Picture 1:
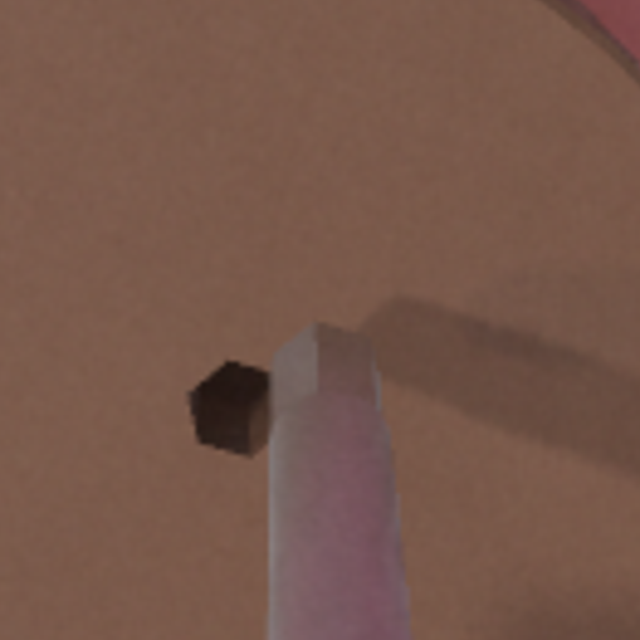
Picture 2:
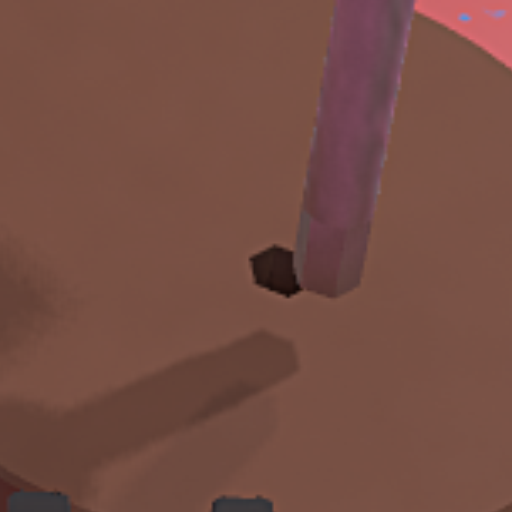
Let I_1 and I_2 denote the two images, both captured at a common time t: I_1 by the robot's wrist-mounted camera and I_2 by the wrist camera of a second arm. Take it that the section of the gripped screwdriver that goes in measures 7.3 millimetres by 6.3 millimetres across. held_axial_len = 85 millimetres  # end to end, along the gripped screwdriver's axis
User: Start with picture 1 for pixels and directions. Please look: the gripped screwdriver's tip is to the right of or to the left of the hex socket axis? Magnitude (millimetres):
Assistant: Right, 6.0 mm
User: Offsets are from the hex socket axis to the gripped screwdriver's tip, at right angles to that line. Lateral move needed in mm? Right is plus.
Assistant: -6.0 mm
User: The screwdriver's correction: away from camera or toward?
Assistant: Away from the camera.
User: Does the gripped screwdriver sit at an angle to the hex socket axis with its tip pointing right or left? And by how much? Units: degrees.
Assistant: Right, 2°
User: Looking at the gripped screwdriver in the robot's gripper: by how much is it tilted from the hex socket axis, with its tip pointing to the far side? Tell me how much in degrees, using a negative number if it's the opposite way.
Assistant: -3
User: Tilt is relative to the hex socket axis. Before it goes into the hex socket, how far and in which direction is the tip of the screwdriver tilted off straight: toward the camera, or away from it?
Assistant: 3° toward the camera
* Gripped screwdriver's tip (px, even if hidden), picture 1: (326, 367)
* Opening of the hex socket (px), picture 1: (239, 409)
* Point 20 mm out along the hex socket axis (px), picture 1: (246, 553)
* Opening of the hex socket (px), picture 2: (282, 270)
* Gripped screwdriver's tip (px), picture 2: (325, 277)
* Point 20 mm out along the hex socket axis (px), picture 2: (312, 137)
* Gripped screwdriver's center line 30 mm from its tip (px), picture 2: (367, 44)
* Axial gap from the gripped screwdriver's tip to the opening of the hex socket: 8.5 mm
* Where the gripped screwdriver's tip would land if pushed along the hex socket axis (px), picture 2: (311, 332)
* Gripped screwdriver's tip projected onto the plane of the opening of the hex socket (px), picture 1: (319, 316)
